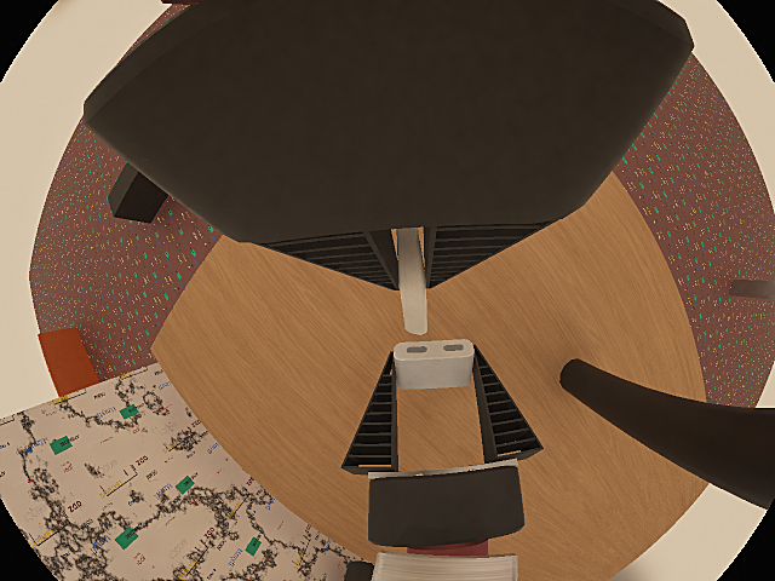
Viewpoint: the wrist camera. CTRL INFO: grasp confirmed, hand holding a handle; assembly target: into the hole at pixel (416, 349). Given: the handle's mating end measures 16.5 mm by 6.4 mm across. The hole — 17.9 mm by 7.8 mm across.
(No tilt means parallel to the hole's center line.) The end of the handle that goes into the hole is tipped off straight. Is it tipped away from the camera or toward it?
away

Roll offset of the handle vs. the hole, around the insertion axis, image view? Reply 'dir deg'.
cw 17

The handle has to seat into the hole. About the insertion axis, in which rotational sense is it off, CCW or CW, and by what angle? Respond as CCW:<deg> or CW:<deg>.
CW:17

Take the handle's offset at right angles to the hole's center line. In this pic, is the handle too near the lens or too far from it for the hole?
Too near

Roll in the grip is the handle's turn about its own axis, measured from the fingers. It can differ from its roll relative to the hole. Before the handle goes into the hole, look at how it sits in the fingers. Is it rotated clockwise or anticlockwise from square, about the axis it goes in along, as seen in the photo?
It's rotated clockwise from square.

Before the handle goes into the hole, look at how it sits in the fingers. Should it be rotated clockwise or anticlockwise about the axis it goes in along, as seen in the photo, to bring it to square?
It should be rotated anticlockwise.

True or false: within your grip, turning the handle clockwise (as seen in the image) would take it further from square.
True
